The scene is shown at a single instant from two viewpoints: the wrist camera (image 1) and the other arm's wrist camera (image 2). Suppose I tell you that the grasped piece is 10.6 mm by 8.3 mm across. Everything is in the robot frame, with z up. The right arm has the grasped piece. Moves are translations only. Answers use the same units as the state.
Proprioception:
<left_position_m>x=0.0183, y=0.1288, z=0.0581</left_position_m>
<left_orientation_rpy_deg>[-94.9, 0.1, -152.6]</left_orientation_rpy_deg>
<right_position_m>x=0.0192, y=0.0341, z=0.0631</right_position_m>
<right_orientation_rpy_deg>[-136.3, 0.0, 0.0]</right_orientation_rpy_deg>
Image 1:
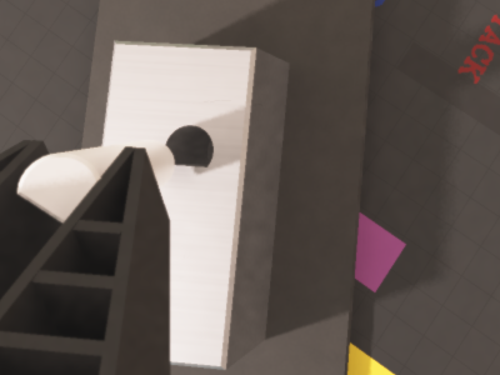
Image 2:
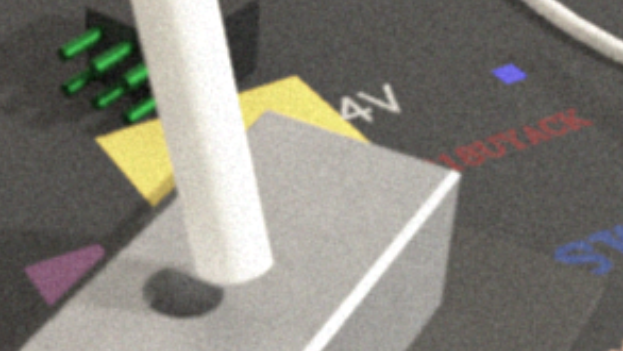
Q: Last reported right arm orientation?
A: [-136.3, 0.0, 0.0]
